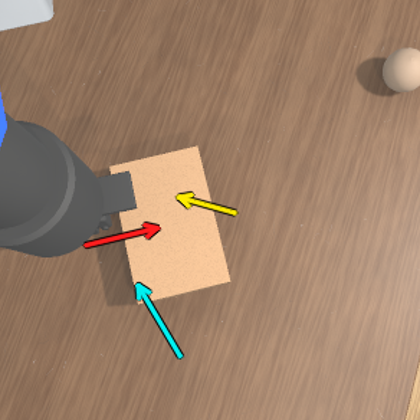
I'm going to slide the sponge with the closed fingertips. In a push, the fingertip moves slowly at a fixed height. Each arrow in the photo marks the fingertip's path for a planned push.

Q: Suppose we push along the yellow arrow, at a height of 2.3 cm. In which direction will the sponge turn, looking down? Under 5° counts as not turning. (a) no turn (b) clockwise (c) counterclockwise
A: c
